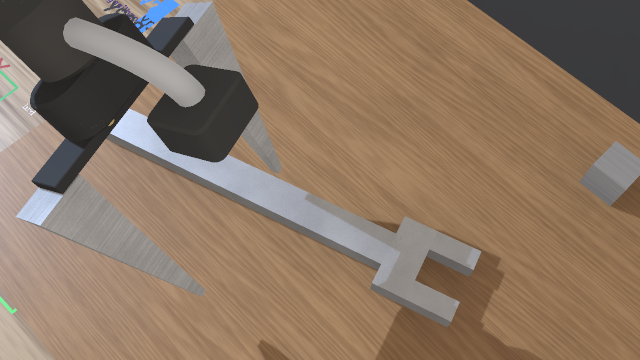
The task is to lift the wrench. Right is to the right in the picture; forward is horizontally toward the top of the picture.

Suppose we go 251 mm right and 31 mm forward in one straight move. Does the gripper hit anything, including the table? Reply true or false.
false
